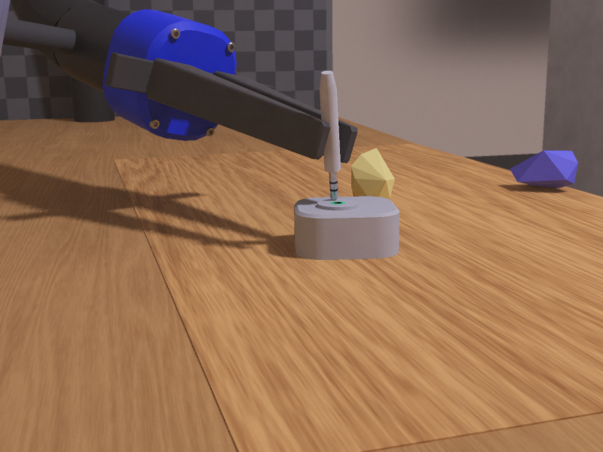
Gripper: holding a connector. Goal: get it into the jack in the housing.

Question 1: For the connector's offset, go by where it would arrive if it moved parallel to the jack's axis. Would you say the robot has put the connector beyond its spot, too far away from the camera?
Yes

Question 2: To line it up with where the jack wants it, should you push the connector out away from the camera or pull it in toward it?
Pull in

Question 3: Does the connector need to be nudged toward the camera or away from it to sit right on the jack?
Toward it

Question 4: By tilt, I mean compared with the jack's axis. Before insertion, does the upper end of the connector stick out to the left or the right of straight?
left

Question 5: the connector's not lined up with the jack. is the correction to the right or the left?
to the right

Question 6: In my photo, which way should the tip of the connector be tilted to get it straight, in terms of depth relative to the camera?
Toward the camera

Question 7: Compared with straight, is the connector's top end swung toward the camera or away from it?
The top end is swung toward the camera.

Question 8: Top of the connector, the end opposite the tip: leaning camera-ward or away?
Camera-ward
